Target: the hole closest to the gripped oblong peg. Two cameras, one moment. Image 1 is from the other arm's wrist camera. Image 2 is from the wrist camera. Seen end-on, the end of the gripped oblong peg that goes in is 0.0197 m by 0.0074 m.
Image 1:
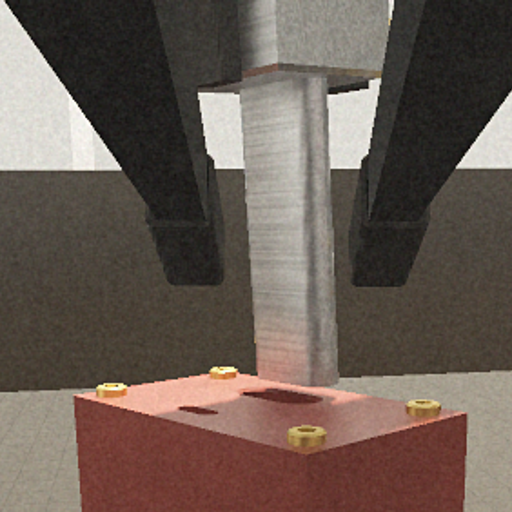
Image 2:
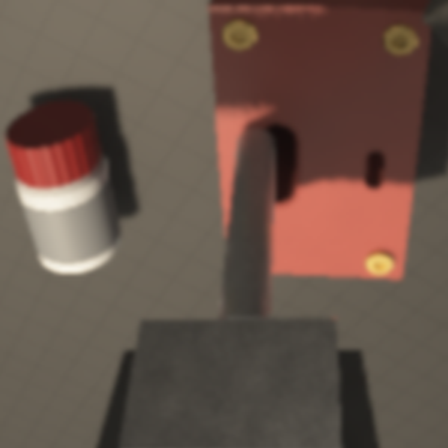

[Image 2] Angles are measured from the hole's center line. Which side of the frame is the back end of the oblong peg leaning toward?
Right

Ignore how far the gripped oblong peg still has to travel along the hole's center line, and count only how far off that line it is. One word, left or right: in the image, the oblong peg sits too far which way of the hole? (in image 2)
left

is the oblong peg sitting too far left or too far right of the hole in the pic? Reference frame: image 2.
too far left

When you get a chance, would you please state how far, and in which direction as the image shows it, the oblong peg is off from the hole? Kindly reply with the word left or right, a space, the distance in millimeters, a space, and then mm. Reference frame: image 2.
left 4 mm
